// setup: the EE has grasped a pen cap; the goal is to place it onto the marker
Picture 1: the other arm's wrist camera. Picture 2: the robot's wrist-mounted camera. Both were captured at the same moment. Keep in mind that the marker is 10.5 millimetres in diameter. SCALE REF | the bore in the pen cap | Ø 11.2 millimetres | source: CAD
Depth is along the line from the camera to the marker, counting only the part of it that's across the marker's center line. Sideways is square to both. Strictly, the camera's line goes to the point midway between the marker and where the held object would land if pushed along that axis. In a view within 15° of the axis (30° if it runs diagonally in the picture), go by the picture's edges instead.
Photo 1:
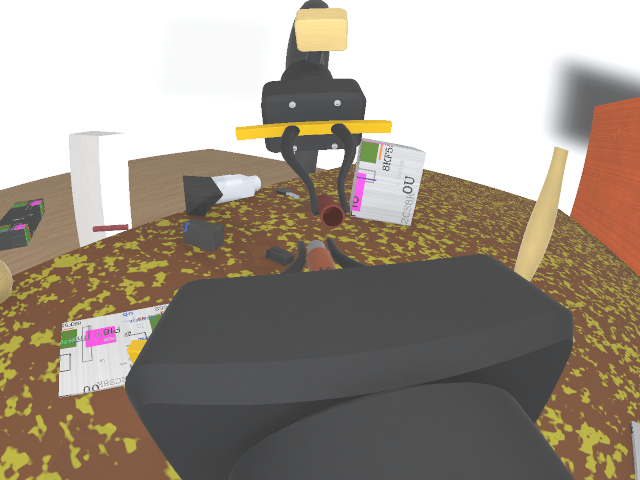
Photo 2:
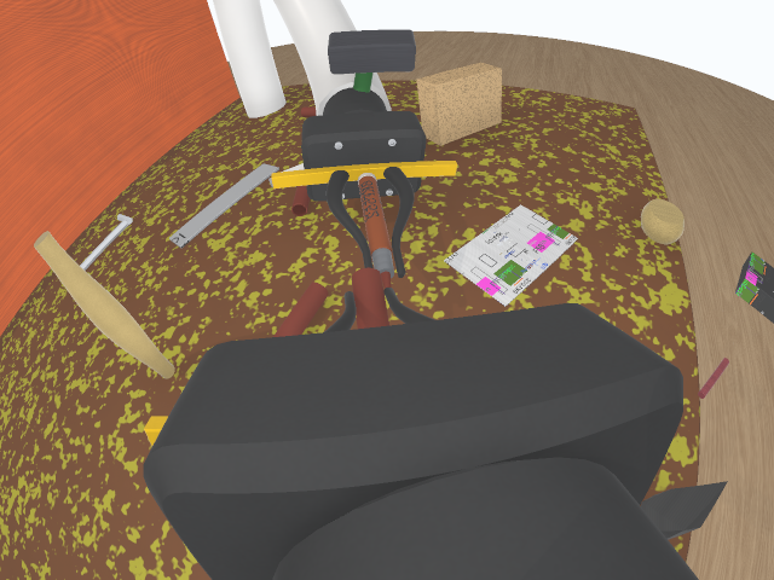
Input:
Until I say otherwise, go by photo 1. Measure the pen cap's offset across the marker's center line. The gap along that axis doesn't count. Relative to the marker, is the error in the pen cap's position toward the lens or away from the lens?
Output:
Toward the lens
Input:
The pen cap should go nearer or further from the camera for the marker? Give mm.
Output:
Further, 9.4 mm.
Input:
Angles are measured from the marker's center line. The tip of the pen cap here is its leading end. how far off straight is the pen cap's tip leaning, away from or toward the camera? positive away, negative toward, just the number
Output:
-3°
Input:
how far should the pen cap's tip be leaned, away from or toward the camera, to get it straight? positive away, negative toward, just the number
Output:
+3°
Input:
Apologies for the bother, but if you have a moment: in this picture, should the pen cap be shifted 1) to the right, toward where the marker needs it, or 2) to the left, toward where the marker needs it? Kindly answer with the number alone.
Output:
2
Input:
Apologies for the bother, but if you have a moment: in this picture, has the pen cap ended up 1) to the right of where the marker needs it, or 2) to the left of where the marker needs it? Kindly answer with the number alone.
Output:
1
